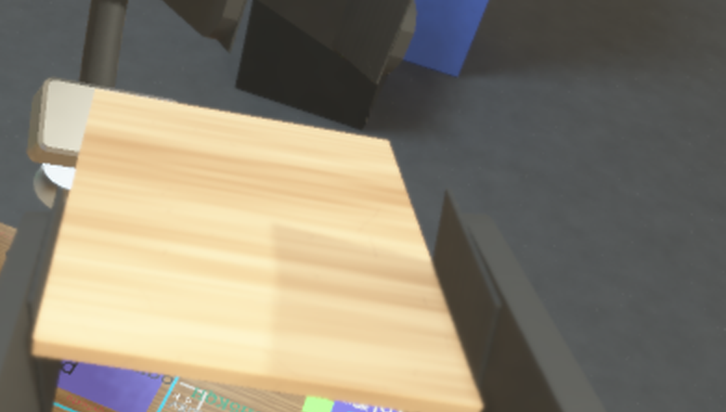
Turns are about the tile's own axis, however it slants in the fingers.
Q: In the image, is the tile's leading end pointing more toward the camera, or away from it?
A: Away

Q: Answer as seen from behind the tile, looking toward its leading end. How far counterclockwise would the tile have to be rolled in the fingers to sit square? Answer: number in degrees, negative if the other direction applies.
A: 10.6

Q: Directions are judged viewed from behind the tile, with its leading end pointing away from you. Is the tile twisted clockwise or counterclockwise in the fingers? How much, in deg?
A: Clockwise, 10.6°
